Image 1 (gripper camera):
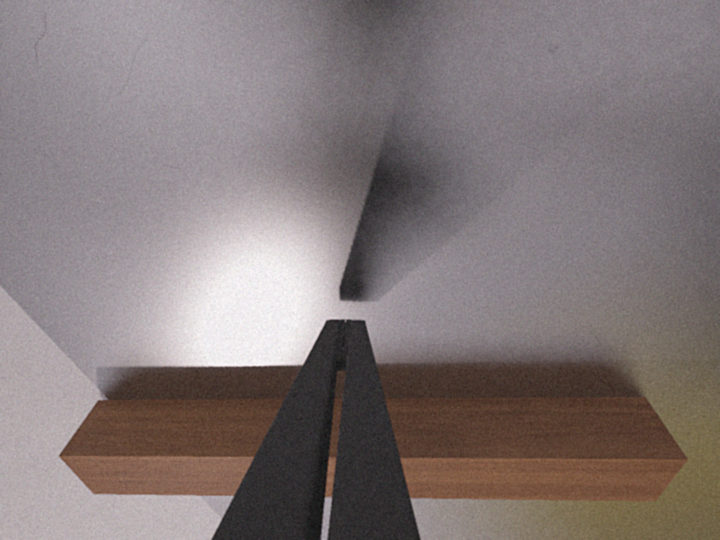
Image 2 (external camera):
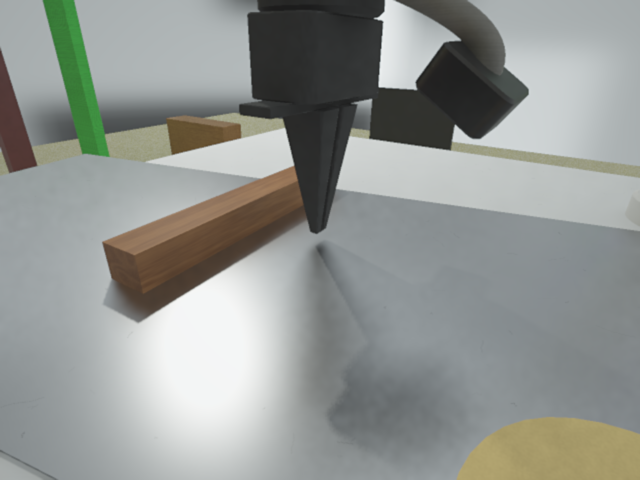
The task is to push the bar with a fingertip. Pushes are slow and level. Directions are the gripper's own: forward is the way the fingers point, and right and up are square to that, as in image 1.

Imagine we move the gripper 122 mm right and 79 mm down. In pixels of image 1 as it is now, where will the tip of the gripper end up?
(630, 461)

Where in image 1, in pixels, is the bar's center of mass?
(359, 447)

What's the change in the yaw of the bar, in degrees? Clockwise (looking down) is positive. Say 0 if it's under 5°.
14
